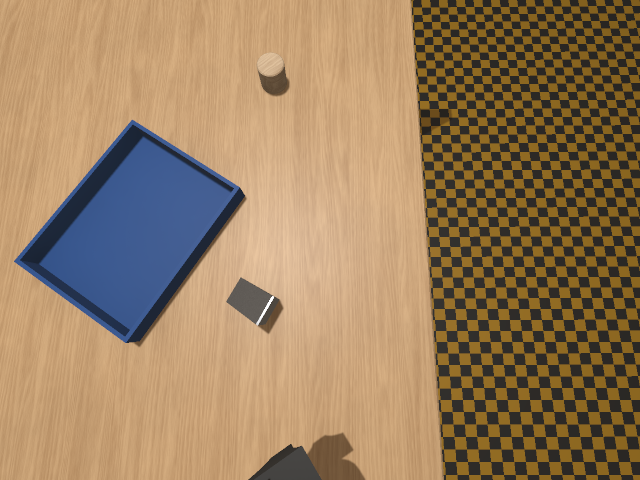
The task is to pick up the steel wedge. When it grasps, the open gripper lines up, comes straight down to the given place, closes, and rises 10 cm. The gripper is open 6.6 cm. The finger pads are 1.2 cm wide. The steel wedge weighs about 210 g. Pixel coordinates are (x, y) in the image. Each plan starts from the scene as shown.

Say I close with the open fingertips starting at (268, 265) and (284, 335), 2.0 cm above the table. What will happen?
It slips out as the fingers close.

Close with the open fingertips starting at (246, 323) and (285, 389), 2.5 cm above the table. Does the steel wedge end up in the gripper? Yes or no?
No
